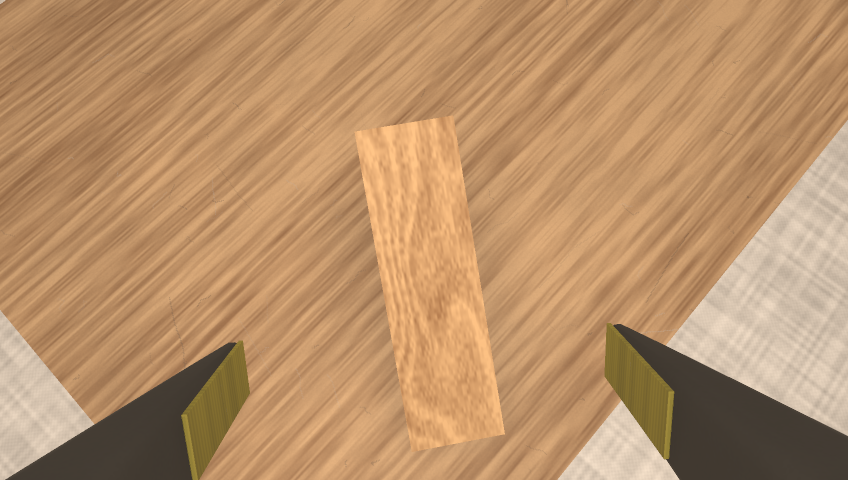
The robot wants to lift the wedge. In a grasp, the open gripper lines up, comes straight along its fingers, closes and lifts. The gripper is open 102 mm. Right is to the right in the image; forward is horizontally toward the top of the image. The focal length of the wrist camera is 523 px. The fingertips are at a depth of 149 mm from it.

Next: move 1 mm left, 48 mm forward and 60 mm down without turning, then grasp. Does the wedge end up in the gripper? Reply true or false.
true
